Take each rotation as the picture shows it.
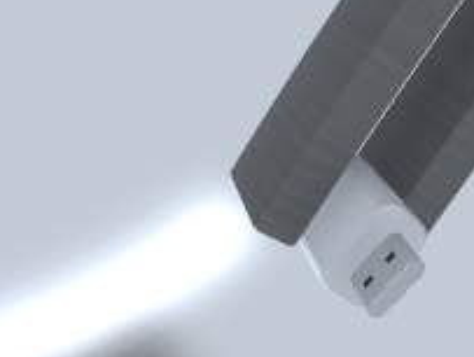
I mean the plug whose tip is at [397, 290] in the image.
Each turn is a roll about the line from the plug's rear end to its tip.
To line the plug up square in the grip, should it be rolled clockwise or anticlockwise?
anticlockwise
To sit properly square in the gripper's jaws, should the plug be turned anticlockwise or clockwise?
anticlockwise
